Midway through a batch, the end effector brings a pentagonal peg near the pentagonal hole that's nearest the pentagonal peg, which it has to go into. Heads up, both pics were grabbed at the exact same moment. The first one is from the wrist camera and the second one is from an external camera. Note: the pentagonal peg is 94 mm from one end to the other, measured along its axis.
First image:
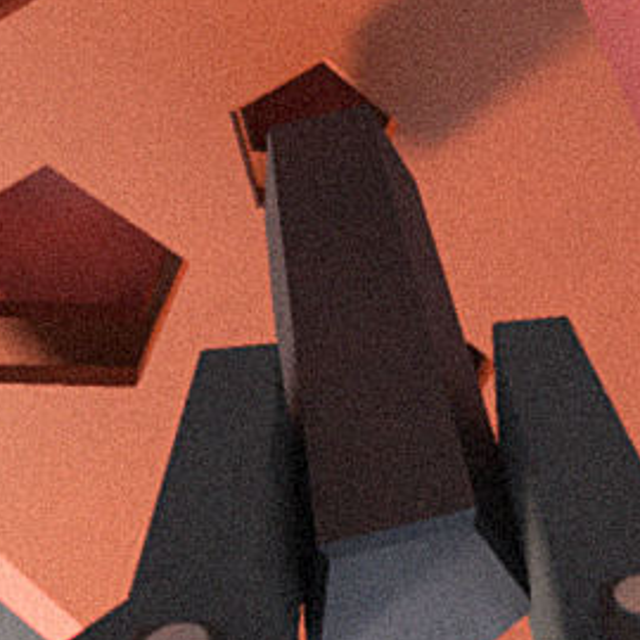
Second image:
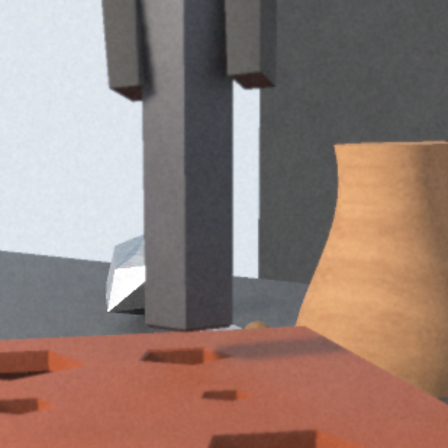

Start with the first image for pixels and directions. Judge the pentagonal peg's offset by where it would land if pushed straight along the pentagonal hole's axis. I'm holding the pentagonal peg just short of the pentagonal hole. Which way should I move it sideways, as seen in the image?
Left.
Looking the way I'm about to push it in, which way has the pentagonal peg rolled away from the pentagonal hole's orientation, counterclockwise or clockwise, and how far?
Clockwise, 16.8°.
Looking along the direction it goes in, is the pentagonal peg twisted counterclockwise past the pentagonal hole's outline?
No.
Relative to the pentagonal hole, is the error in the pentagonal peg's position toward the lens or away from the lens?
Away from the lens
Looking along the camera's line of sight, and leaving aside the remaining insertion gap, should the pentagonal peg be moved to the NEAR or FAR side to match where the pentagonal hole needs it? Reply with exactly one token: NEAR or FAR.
NEAR
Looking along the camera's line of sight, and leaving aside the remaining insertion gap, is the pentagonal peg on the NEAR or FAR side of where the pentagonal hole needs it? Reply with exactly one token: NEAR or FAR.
FAR
